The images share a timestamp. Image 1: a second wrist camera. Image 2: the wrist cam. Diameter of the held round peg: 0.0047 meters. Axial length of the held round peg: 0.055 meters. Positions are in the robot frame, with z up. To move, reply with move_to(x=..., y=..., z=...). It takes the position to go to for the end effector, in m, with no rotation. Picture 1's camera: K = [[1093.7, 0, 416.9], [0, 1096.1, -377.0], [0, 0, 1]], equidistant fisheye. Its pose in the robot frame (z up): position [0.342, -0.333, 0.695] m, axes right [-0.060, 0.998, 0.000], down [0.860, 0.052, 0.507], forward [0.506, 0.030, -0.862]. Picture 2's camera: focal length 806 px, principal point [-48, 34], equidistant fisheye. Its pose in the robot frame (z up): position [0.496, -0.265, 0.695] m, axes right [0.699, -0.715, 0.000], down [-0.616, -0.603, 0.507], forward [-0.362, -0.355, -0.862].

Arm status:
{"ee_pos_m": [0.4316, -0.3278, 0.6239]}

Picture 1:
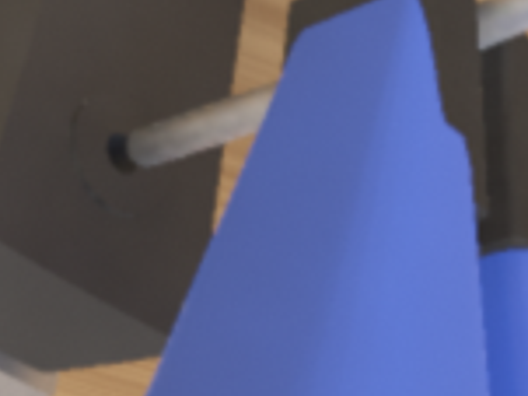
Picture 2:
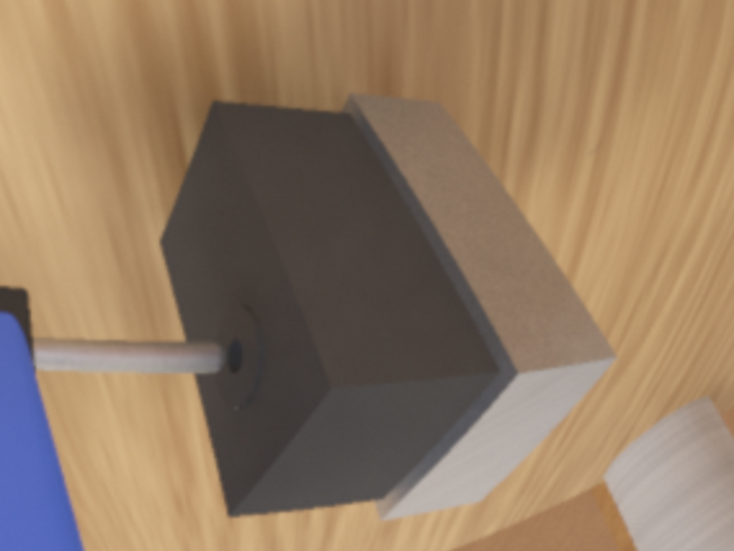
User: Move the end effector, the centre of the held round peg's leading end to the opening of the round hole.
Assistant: move_to(x=0.4326, y=-0.3292, z=0.6238)

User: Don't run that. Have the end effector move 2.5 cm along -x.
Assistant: move_to(x=0.4066, y=-0.3278, z=0.6239)
